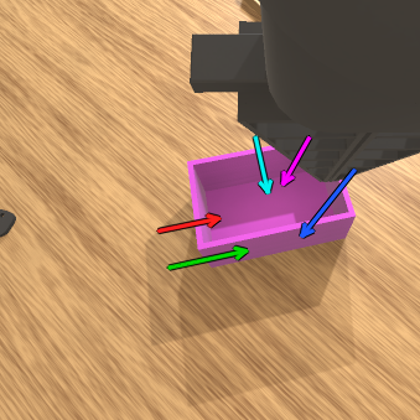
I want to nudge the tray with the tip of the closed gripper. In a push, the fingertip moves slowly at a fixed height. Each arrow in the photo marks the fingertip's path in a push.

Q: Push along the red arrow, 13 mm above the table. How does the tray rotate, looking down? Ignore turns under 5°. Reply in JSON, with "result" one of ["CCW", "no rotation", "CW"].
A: {"result": "no rotation"}
